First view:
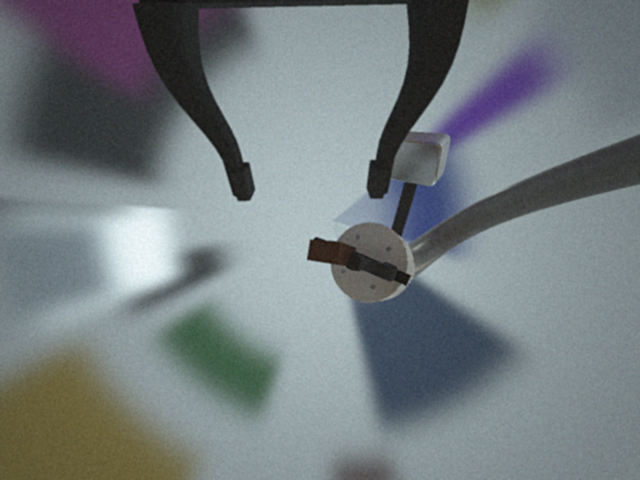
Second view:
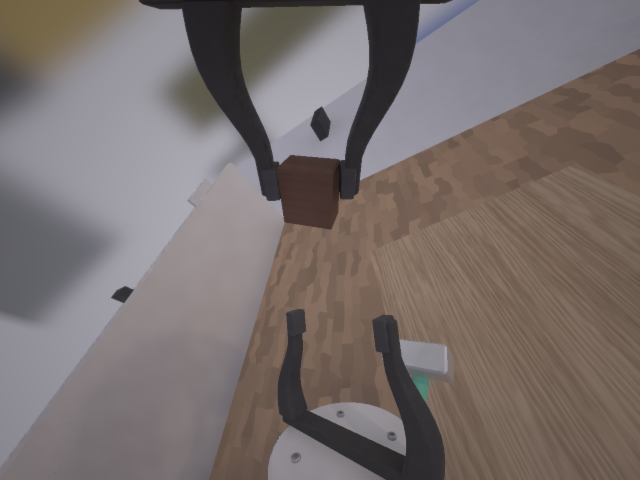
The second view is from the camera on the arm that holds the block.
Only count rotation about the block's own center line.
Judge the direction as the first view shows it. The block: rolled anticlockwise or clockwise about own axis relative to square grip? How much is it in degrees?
anticlockwise, 16°
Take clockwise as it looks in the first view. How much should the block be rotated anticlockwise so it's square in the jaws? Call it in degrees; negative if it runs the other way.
-16
